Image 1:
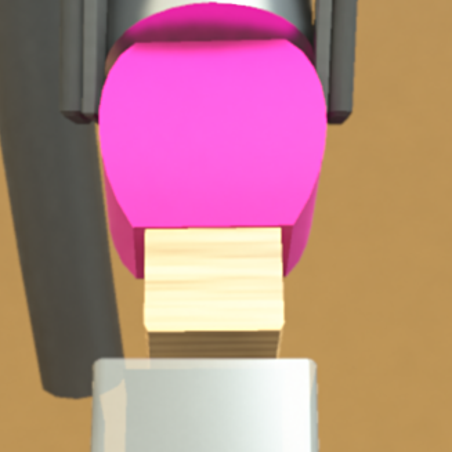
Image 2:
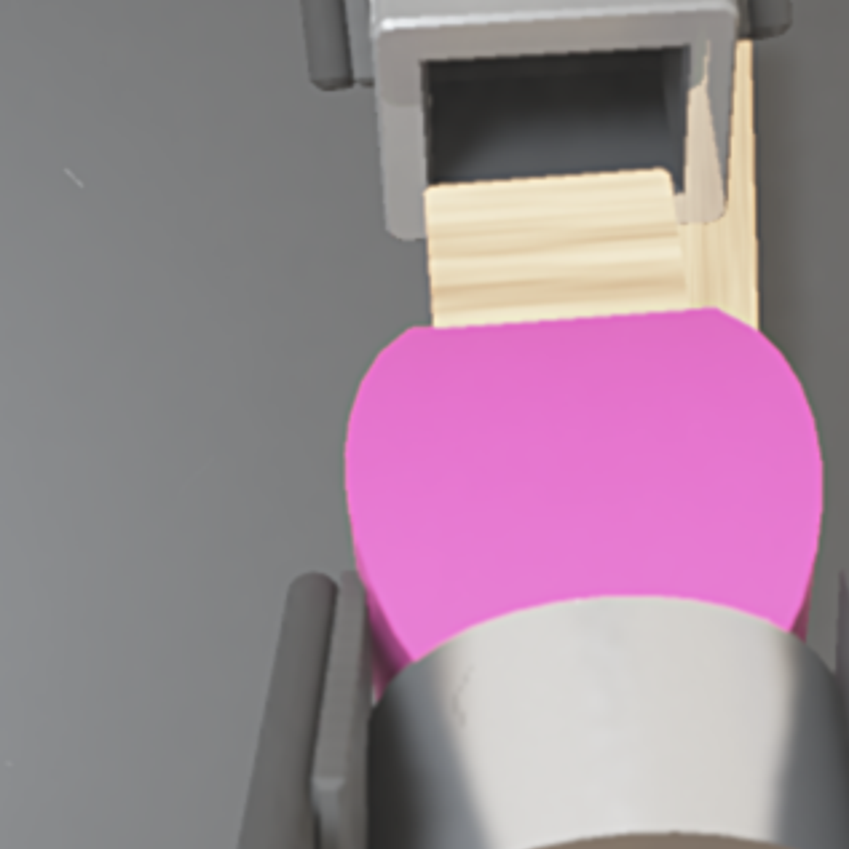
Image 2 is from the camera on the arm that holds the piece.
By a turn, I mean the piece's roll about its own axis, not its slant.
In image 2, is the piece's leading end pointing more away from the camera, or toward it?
away
